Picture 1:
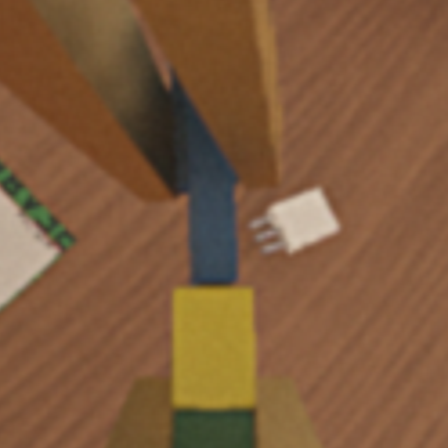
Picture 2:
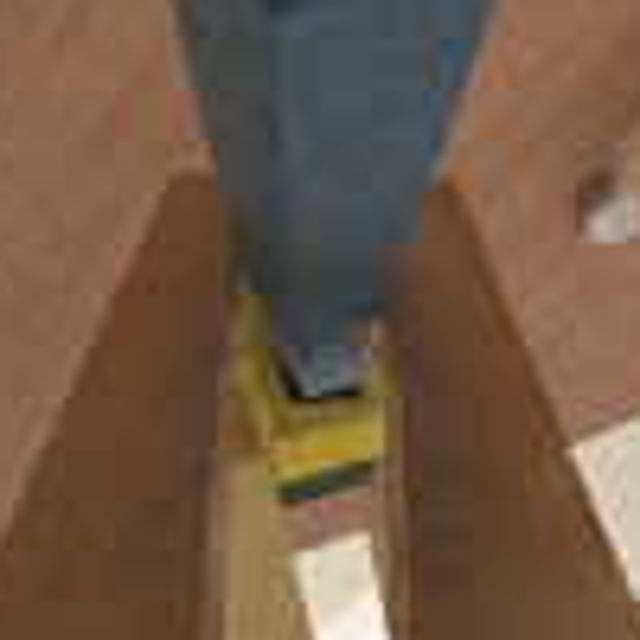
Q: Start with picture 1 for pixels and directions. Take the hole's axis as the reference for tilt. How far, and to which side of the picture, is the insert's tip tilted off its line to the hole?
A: 2° to the right
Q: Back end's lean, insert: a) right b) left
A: b
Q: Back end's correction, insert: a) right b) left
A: a
